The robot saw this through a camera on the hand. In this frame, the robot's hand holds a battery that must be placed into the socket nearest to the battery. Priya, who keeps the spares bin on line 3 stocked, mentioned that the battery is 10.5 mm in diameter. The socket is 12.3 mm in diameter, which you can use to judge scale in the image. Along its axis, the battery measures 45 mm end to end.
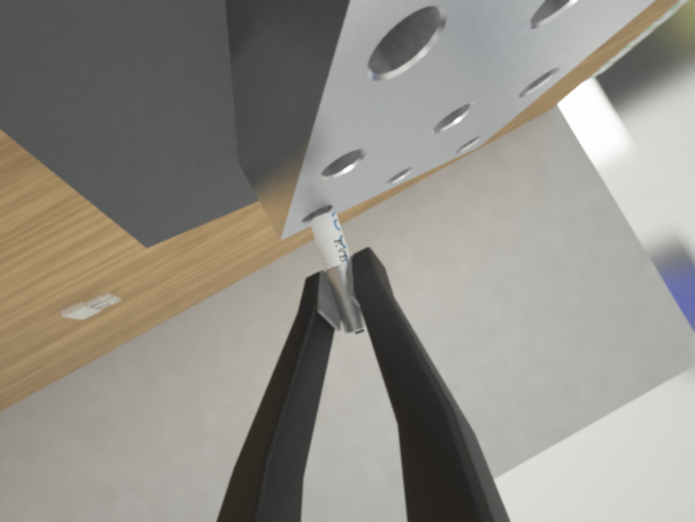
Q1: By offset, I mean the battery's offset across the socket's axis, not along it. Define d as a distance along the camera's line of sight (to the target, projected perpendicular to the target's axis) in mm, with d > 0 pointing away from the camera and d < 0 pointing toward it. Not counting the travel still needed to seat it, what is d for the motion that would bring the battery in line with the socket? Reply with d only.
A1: -4
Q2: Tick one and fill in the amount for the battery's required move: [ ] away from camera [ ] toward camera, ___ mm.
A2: Toward camera, 4 mm
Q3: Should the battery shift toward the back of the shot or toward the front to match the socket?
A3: Toward the front
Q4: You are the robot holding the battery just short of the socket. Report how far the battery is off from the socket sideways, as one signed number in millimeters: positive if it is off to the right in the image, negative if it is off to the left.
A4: +2 mm
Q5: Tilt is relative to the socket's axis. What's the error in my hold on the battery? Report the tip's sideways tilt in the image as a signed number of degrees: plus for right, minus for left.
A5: 11°
